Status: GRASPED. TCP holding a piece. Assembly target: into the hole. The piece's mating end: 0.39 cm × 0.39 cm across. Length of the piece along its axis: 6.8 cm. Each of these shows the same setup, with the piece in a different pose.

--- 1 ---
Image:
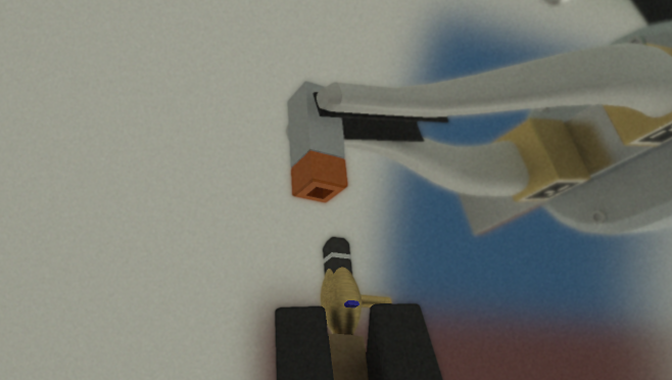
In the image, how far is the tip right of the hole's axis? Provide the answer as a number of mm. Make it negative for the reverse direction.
2.1
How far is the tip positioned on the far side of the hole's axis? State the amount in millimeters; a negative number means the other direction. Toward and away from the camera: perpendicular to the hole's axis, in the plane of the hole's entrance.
-0.7
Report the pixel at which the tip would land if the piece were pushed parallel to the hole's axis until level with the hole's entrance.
(330, 190)
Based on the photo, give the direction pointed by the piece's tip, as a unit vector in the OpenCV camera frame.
[-0.02, -0.86, 0.51]

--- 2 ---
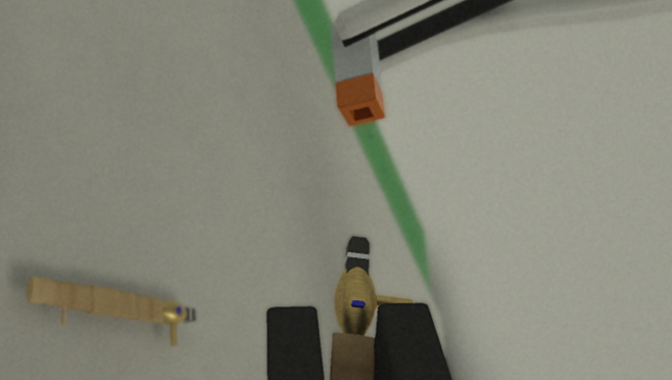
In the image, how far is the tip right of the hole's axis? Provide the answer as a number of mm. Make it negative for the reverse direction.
-2.7
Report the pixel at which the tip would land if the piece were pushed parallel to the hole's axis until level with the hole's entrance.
(348, 114)
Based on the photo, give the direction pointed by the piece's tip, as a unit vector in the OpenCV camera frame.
[0.13, -0.86, 0.49]

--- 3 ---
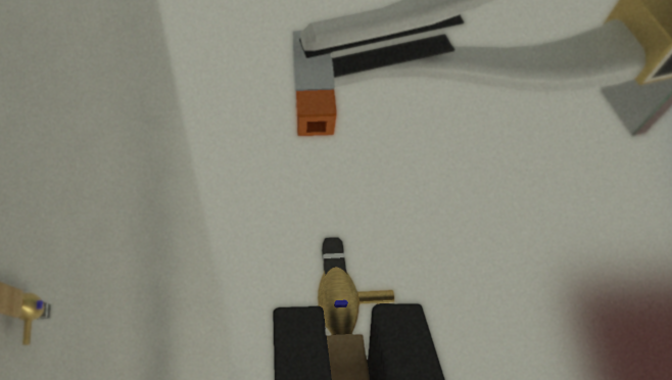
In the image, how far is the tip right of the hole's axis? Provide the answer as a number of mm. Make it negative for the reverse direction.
1.0
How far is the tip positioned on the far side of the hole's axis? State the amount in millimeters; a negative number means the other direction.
-0.7
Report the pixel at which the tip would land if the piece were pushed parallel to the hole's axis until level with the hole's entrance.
(321, 124)
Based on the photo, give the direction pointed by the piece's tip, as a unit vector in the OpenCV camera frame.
[-0.04, -0.86, 0.51]

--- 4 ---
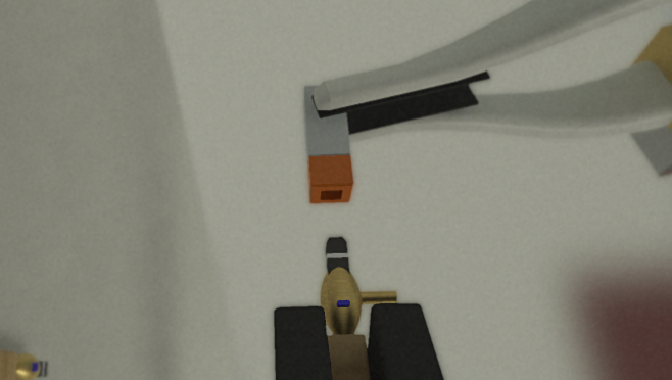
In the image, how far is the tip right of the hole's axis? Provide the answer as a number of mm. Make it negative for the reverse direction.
0.0
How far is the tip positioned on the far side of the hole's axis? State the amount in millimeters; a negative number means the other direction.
0.0
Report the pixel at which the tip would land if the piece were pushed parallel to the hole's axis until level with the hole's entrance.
(331, 195)
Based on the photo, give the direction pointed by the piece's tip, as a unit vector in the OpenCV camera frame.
[-0.02, -0.86, 0.51]

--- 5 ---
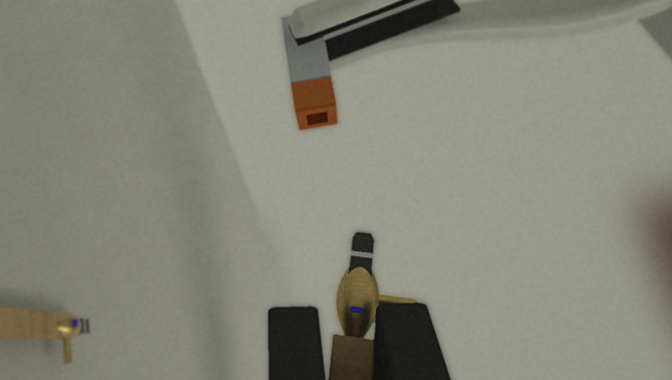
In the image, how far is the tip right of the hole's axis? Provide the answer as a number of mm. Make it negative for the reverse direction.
4.7
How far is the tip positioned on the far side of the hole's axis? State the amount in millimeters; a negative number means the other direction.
0.0
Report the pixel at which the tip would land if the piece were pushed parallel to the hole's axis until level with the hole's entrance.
(340, 114)
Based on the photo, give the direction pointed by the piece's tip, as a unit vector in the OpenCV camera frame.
[0.14, -0.96, 0.25]

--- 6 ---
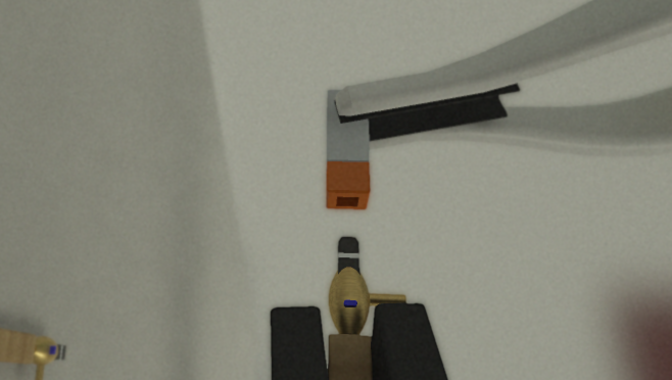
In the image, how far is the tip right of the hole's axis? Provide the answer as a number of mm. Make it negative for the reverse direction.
0.0
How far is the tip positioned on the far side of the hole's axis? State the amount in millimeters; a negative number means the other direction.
0.0
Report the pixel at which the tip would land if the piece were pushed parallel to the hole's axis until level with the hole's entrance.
(347, 201)
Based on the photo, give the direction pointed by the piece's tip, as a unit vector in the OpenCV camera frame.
[0.06, -0.86, 0.50]

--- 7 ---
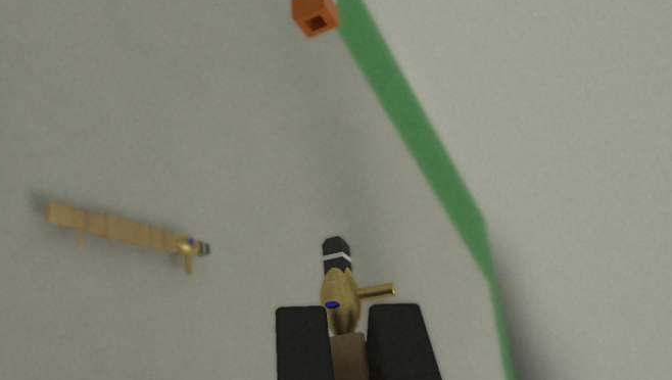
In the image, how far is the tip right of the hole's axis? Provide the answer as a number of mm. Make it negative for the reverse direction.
0.0
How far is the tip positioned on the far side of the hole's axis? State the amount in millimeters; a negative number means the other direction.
0.1
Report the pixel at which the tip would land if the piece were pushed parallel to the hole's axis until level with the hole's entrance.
(315, 23)
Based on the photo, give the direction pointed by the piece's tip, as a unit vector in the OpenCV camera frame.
[-0.02, -0.86, 0.51]

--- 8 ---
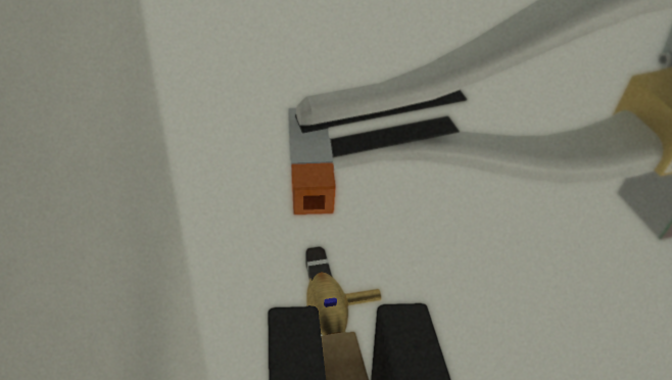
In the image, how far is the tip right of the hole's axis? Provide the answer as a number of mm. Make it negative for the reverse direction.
-1.0
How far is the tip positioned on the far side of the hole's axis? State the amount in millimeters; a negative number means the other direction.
6.4
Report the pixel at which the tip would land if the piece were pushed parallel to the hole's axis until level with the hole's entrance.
(311, 223)
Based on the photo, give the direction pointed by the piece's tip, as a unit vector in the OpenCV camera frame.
[-0.15, -0.72, 0.67]
